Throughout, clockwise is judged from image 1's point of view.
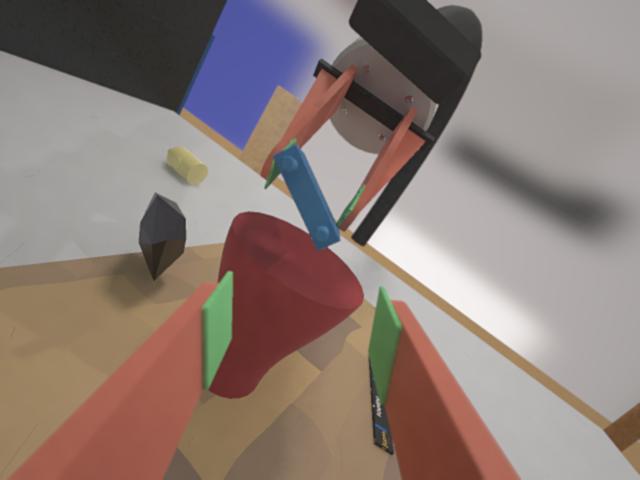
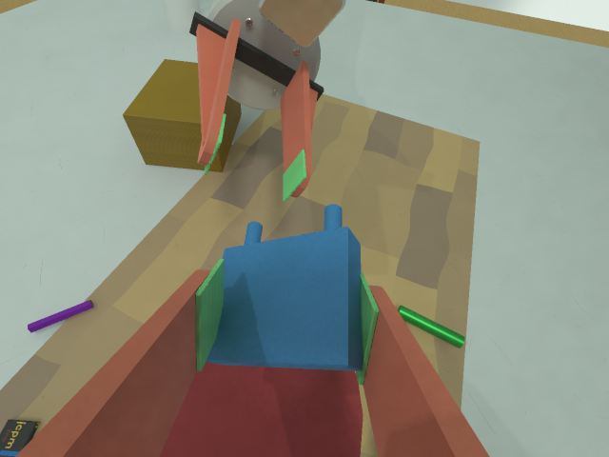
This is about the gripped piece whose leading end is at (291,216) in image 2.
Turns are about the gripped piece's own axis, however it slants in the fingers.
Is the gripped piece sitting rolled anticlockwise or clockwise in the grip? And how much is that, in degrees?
Clockwise, 32°

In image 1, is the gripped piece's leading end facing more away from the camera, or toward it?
Toward

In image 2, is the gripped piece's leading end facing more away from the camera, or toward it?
Away
